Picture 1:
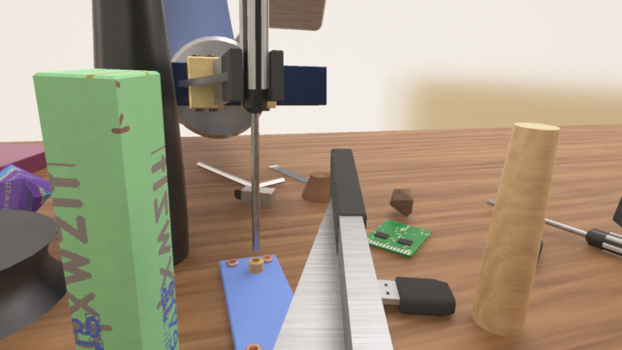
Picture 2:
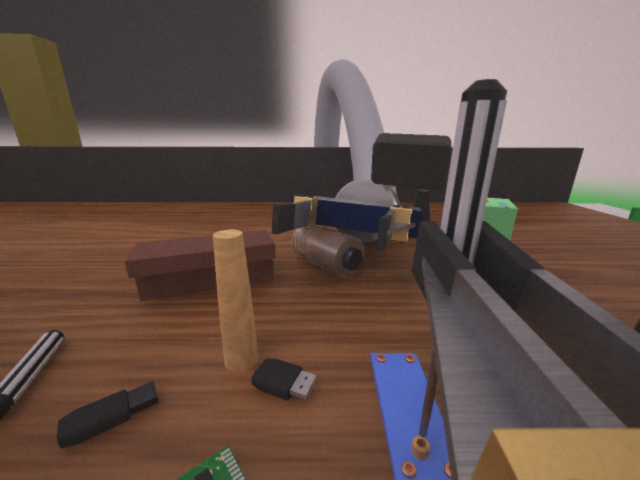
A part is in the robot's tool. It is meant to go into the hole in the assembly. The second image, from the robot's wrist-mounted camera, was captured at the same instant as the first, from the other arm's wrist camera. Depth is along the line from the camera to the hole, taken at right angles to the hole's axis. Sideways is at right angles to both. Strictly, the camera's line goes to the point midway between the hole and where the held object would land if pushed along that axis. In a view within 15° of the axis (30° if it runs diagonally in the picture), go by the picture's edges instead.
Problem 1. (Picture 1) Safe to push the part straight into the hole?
Yes. It's lined up and straight, so slide it straight in.
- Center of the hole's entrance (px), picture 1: (256, 260)
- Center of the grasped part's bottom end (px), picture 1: (255, 250)
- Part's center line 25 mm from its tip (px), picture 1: (255, 199)
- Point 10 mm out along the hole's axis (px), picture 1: (255, 240)
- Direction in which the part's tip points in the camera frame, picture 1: [-0.03, 0.95, 0.30]
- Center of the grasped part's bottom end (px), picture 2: (422, 434)
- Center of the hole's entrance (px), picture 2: (421, 443)
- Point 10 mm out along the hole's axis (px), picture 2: (424, 425)
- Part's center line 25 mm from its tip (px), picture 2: (431, 386)
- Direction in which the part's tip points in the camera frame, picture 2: [-0.01, 0.94, 0.34]
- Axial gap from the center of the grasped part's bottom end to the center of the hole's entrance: 5.1 mm
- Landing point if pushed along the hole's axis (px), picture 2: (421, 443)
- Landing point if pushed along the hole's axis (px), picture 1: (256, 260)
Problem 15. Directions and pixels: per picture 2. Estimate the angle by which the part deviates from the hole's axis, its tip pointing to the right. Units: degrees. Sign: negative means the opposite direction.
0
